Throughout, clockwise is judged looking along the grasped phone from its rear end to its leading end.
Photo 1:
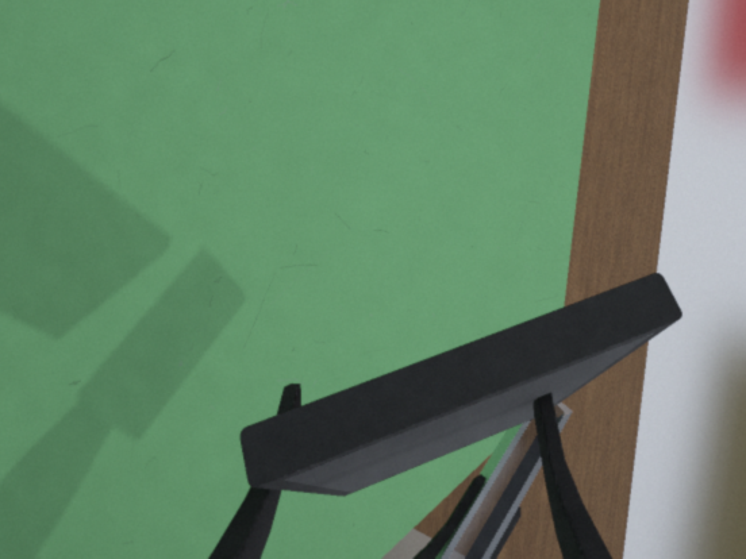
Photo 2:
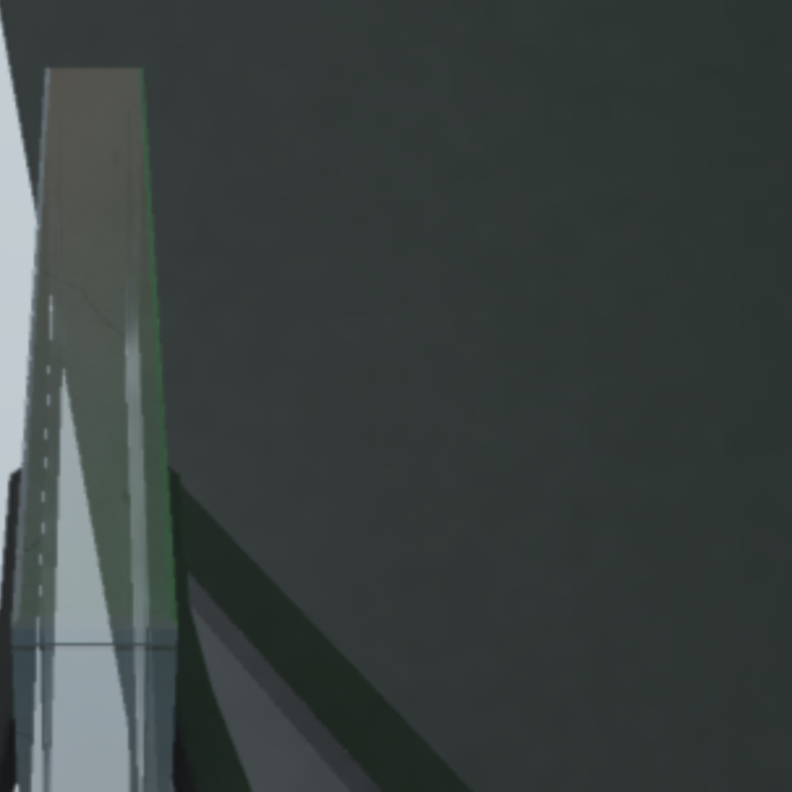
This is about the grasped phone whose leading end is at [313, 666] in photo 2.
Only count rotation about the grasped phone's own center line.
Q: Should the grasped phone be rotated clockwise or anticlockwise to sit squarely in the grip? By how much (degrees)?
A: 21° clockwise
